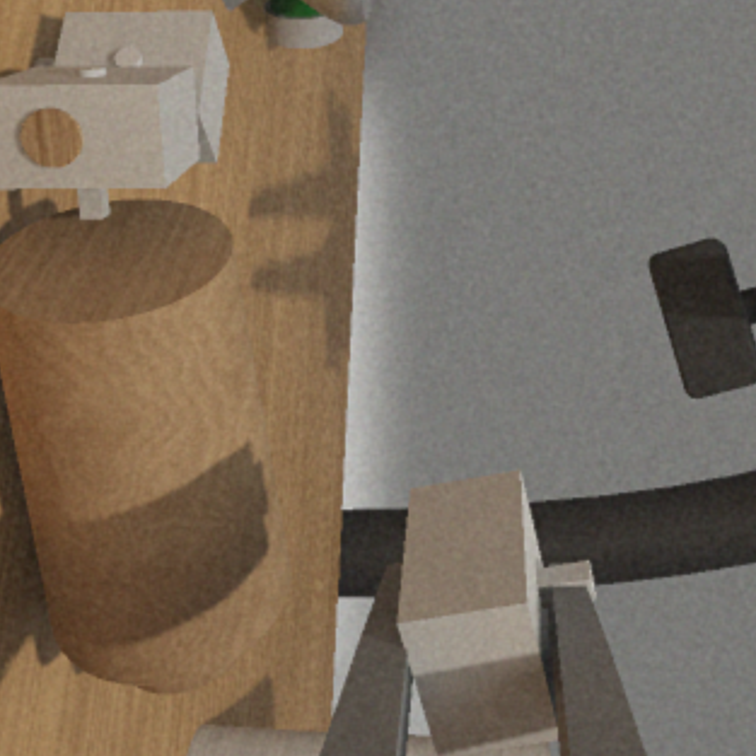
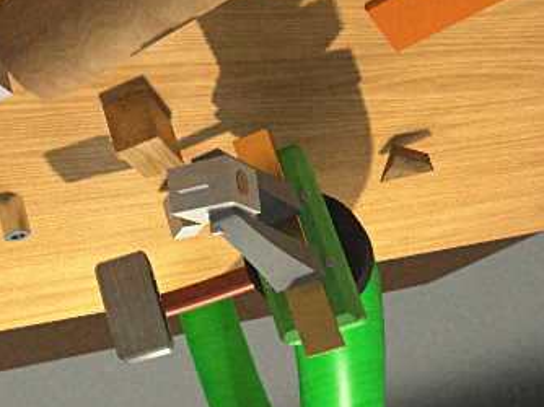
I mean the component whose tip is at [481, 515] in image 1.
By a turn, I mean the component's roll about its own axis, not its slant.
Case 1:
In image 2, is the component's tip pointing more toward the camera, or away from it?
Toward

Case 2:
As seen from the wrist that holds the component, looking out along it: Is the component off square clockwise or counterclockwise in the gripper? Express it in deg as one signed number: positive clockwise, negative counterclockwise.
-12

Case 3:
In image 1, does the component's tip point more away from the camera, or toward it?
Away
